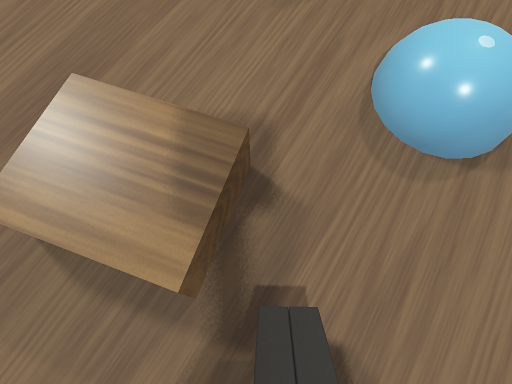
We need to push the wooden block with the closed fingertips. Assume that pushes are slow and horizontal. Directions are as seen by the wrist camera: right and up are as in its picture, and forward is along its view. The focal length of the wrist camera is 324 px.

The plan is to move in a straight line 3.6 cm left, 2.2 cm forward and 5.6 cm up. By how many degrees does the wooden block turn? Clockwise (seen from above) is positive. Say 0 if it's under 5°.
-17
